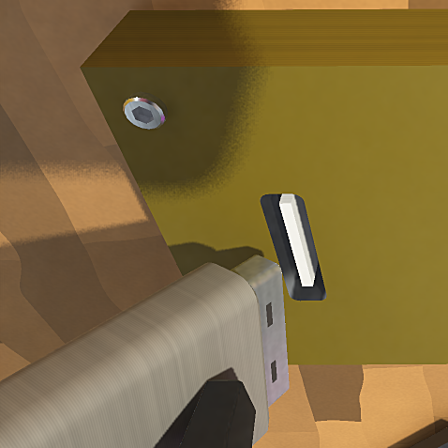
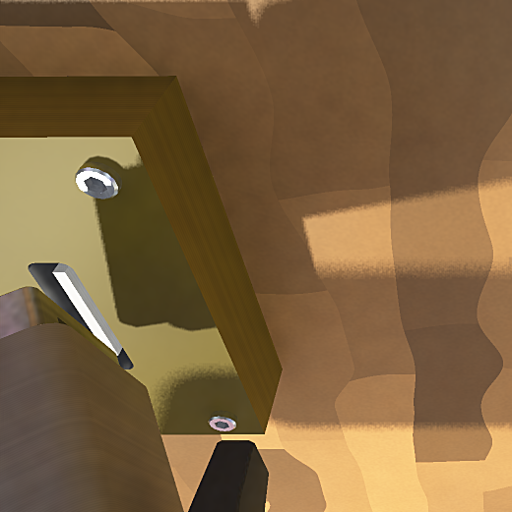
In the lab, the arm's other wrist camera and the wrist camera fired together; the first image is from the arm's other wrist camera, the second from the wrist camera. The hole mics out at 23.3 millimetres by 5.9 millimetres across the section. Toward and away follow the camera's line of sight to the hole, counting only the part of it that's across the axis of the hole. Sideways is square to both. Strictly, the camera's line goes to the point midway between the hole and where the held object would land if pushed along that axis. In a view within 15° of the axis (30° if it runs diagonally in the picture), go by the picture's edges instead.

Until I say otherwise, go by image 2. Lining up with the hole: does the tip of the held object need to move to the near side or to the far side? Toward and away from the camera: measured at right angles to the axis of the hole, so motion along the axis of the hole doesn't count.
Far side

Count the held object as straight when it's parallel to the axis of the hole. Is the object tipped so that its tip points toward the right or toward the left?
Its tip points toward the left.

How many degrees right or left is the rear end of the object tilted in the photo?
33.7° right.

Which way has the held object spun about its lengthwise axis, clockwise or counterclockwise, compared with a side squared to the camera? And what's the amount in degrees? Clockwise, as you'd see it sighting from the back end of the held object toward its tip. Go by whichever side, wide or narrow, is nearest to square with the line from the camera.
19.0° counterclockwise

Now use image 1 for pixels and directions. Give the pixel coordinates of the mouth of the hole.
[296, 252]

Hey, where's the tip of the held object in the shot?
[273, 324]

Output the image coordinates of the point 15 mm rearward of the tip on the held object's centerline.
[183, 393]

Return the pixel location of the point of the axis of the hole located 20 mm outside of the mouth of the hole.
[263, 382]

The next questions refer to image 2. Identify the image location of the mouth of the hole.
[85, 321]

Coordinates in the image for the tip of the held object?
[57, 332]

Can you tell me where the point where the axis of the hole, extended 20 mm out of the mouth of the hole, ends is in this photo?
[3, 456]

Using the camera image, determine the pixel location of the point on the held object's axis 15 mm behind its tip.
[84, 442]

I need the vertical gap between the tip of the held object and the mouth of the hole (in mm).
7.4

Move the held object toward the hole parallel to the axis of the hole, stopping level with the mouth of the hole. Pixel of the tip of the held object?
[86, 287]

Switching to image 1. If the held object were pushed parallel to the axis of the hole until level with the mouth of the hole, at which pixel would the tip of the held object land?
[284, 282]

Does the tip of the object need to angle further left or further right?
Further left

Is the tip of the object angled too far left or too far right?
Too far right
